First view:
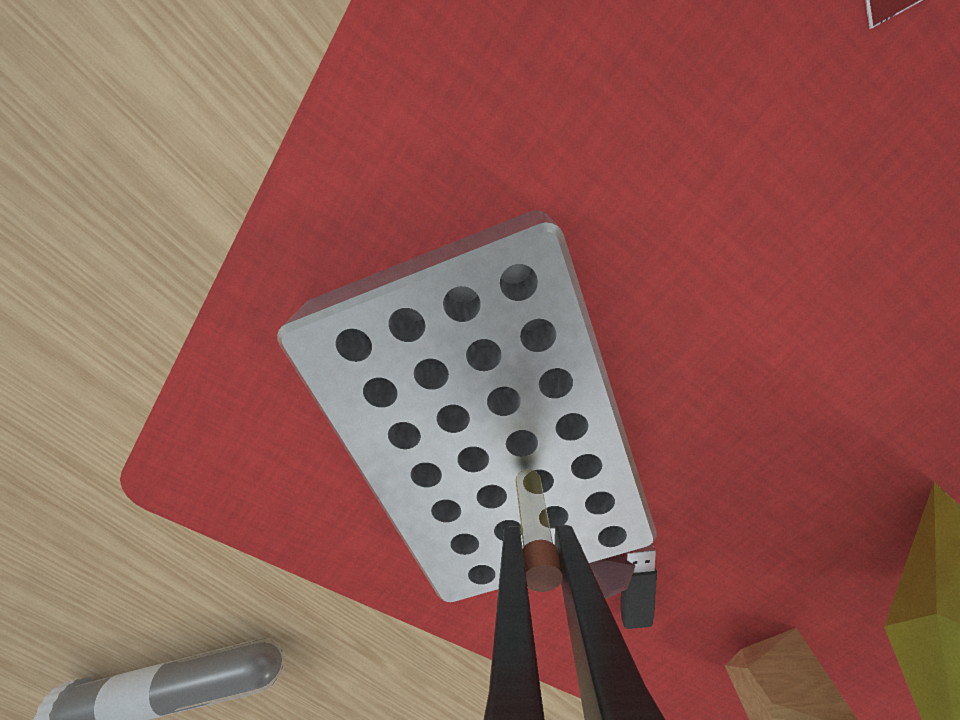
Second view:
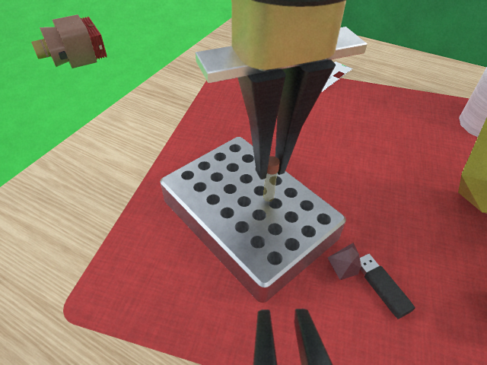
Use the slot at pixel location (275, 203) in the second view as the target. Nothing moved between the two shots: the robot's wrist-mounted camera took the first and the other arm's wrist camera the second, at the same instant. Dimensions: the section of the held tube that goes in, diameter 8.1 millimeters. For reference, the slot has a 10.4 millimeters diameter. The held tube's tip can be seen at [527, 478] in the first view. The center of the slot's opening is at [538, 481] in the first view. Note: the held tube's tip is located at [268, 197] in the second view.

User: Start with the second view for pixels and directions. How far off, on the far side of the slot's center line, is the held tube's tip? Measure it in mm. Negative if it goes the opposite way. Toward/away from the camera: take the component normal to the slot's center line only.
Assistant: 1.9
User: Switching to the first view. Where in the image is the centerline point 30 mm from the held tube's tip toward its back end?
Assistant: [539, 551]
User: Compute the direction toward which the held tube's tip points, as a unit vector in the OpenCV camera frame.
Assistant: [-0.02, -0.43, 0.90]
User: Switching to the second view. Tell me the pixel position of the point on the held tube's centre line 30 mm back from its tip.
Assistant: [271, 170]
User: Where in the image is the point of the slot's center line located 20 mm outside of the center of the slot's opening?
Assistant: [277, 185]
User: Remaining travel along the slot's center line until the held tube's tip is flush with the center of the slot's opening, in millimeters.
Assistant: 3.2 mm
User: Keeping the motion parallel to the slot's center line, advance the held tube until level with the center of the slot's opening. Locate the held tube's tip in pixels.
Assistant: [268, 200]
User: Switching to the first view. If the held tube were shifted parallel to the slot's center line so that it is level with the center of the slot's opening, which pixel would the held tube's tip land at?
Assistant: [526, 471]
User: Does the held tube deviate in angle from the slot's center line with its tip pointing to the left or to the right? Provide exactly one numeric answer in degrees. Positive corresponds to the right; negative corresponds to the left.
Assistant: 0
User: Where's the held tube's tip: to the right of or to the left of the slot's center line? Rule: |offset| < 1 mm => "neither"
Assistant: left
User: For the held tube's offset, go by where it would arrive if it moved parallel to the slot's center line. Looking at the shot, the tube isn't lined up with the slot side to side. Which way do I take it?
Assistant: Right
